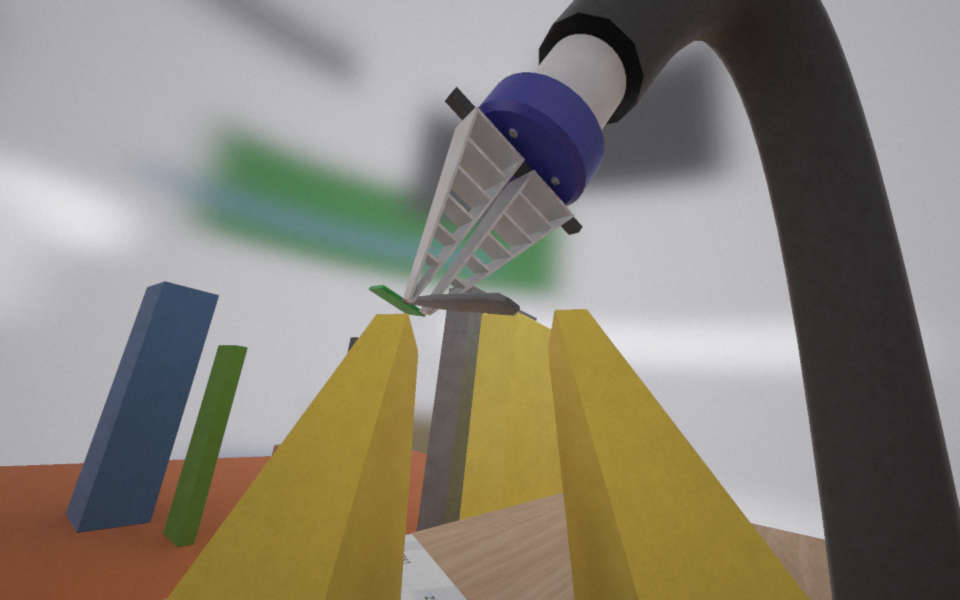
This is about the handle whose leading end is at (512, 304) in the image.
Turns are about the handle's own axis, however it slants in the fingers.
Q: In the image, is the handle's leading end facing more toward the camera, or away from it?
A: toward

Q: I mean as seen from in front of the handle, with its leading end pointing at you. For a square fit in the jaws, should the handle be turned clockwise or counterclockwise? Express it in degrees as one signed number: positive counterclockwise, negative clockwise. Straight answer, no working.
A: -4.3

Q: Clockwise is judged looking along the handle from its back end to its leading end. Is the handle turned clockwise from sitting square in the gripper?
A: yes

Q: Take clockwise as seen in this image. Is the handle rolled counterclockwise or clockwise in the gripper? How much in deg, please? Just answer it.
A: 4.3 deg counterclockwise
